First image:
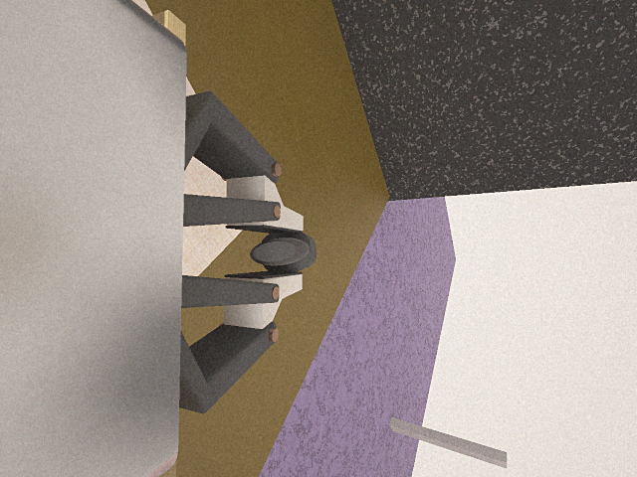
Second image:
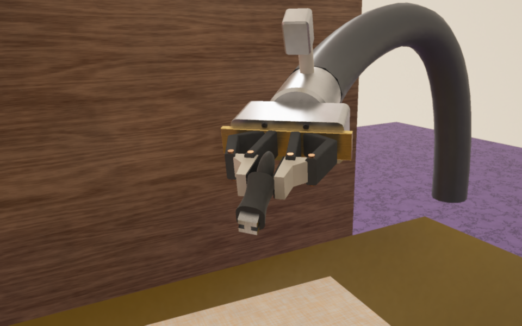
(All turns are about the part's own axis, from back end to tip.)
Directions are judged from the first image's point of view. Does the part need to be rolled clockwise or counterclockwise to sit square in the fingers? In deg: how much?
clockwise, 8.3°
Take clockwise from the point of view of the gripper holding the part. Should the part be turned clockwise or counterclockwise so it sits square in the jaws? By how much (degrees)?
clockwise, 8.3°
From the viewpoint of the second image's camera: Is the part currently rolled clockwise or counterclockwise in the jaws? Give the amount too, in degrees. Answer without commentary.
clockwise, 8.3°
